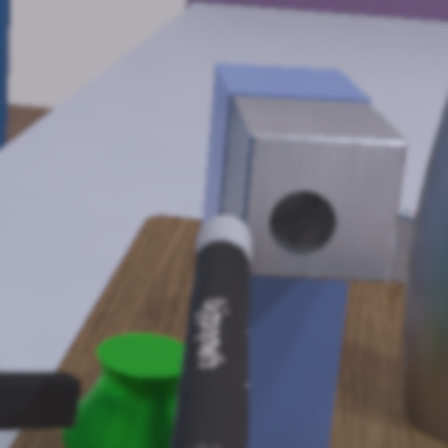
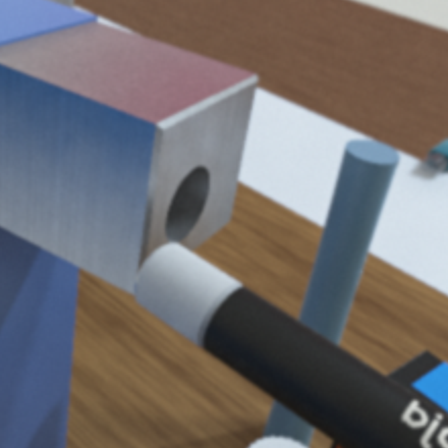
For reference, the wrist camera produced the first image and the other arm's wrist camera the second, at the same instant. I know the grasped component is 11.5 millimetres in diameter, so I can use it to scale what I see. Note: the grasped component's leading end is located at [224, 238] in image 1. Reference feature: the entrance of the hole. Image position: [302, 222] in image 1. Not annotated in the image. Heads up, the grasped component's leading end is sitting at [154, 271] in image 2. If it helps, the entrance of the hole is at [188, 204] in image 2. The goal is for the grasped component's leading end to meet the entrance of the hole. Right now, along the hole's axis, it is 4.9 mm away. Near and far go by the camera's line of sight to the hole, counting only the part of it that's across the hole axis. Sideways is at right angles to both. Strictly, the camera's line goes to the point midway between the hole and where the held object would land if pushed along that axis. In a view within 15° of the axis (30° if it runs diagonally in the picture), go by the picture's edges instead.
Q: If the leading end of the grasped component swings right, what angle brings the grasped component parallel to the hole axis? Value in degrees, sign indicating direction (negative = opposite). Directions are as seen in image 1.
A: -7
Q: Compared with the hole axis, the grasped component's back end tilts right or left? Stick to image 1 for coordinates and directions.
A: Left
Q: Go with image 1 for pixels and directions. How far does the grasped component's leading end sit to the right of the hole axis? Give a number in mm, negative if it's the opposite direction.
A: -17.2
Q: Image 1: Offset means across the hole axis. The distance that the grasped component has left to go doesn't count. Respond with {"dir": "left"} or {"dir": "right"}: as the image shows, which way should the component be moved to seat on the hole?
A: {"dir": "right"}
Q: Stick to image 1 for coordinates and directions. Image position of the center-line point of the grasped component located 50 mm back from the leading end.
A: [216, 346]
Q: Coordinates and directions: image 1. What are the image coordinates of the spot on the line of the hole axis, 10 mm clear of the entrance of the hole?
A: [310, 238]
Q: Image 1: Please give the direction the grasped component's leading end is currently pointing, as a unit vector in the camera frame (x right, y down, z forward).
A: [0.15, -0.32, 0.94]
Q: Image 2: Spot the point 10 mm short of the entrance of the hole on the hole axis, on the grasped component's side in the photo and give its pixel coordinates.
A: [236, 225]
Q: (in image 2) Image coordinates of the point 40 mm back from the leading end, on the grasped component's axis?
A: [374, 418]
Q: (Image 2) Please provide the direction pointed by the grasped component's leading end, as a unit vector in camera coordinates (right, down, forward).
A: [-0.76, -0.46, 0.46]
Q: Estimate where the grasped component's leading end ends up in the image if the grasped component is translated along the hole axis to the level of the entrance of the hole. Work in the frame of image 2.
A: [129, 258]
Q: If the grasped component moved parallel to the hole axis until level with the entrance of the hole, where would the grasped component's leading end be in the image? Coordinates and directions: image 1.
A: [222, 230]
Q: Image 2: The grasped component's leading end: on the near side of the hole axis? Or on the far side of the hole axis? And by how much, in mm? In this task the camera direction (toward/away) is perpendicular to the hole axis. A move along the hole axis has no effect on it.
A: Near side, 12.6 mm
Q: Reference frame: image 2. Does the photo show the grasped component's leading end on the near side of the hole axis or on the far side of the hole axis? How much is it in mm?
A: Near side, 12.6 mm
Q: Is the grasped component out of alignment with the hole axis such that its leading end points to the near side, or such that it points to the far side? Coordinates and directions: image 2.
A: Far side
